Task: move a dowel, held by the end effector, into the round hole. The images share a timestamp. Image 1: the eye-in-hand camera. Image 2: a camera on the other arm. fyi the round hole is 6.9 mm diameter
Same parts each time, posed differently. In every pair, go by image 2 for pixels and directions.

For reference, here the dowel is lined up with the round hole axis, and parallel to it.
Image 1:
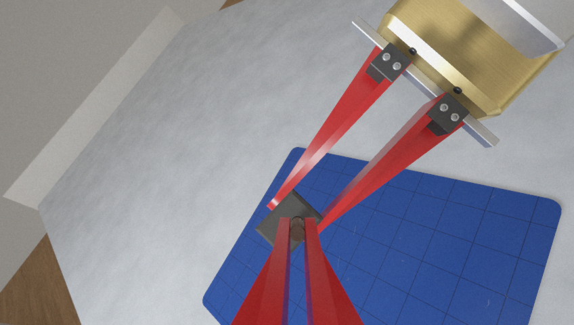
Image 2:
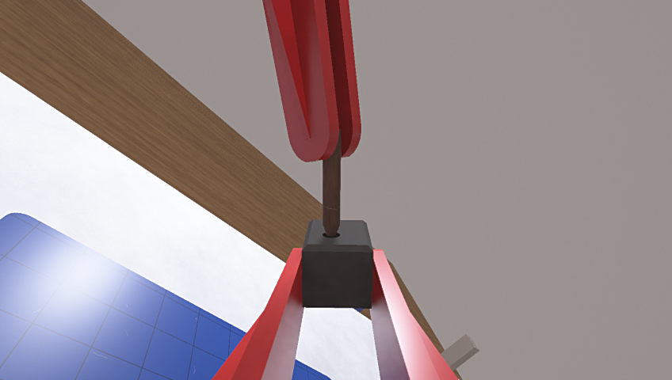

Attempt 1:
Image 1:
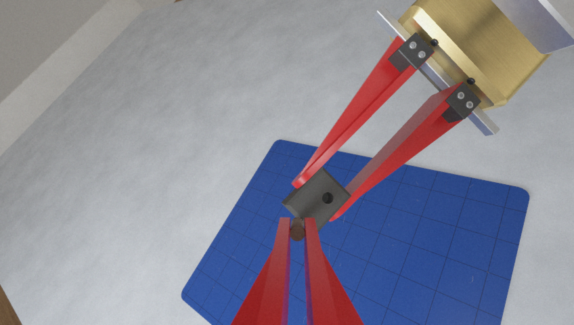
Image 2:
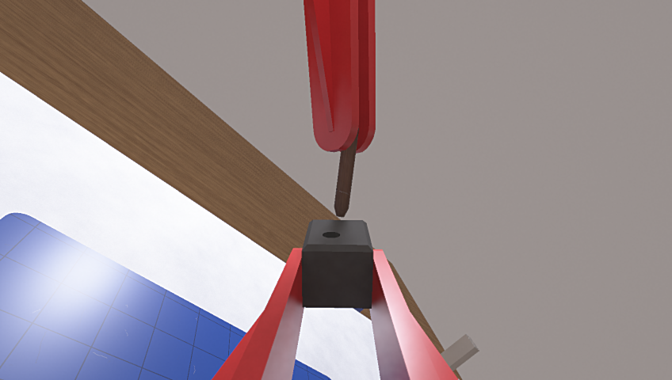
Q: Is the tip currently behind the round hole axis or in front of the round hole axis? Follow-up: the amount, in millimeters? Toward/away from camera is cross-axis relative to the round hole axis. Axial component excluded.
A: behind, 22.6 mm

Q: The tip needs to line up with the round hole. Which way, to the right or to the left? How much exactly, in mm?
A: left, 3.6 mm

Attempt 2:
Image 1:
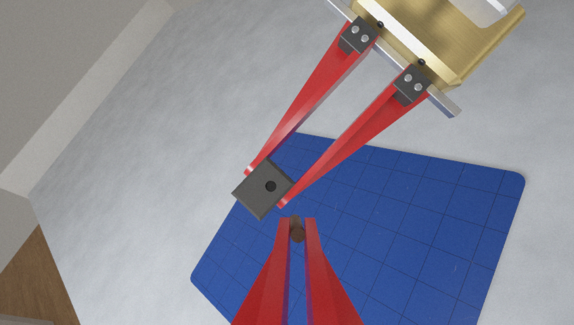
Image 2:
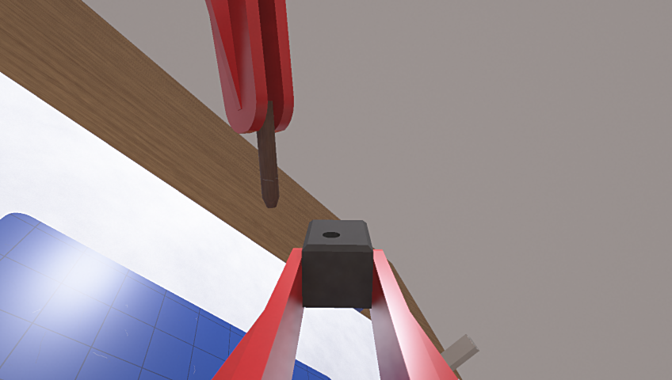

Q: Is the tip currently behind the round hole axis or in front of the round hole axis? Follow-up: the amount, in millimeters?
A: behind, 5.9 mm

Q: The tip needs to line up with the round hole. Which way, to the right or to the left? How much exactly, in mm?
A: right, 22.7 mm

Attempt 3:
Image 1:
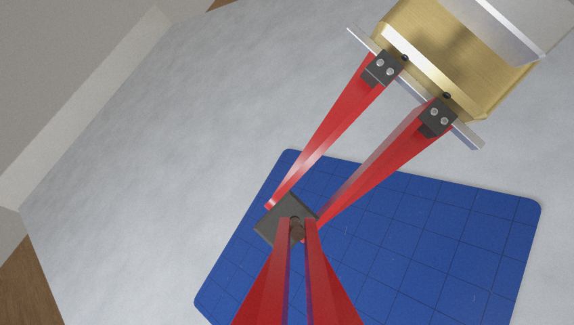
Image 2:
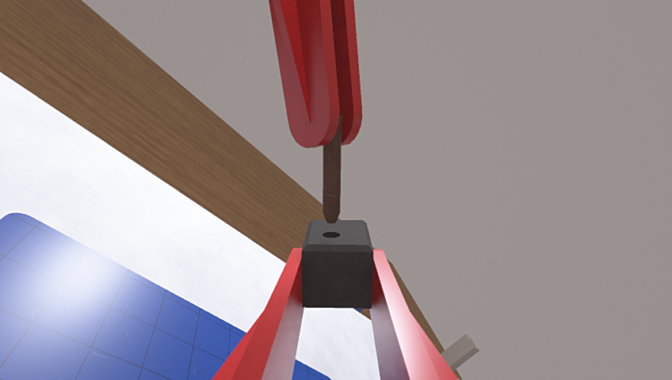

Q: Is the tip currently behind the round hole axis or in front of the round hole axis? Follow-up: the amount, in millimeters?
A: 0.0 mm

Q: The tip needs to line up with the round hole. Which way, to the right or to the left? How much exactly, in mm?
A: 0.0 mm
